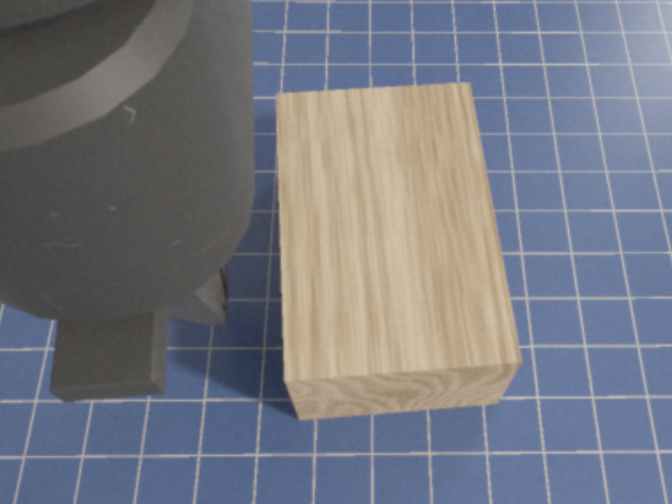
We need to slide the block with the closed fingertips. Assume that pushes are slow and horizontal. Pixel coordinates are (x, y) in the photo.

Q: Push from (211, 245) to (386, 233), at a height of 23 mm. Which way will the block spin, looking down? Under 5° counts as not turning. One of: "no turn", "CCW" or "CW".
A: no turn
